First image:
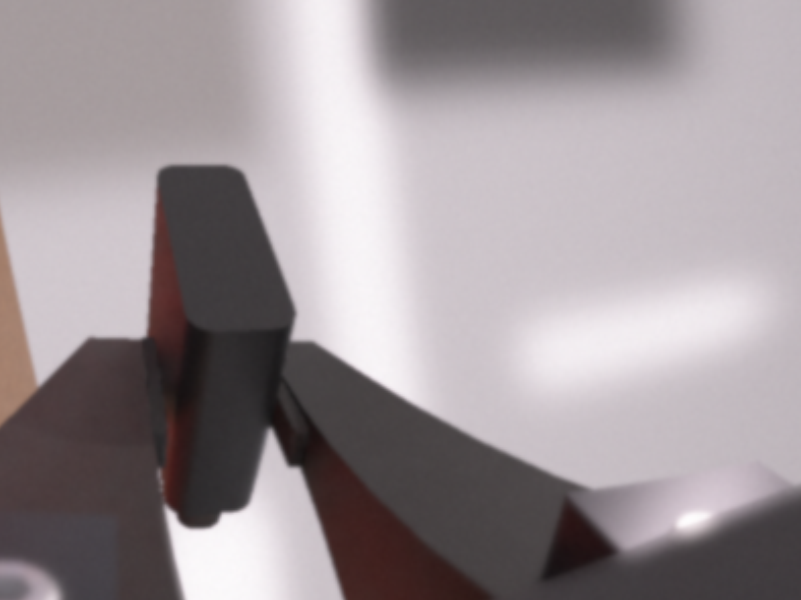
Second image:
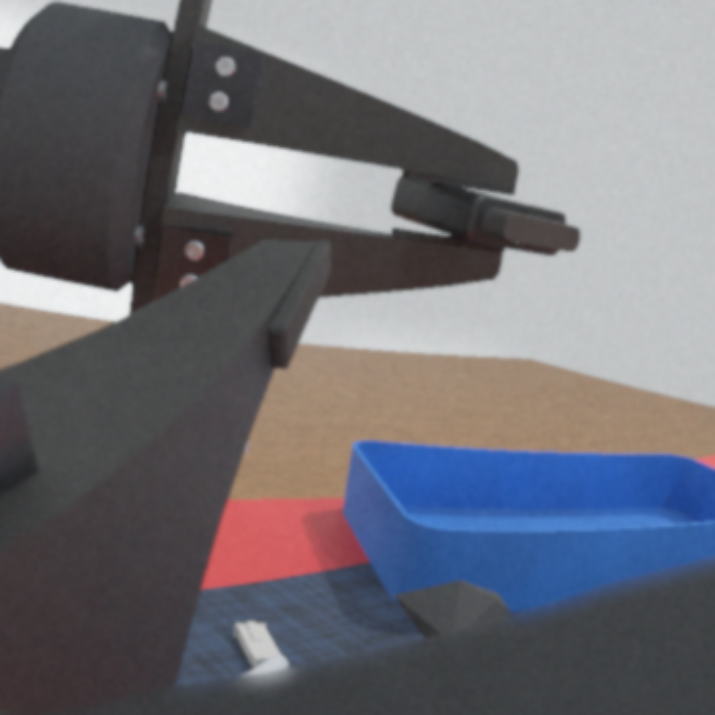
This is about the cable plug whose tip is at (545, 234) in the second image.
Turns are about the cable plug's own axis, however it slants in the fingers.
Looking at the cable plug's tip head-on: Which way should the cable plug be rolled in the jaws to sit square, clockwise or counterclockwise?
counterclockwise
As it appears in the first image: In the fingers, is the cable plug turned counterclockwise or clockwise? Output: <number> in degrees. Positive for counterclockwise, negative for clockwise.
+4.4
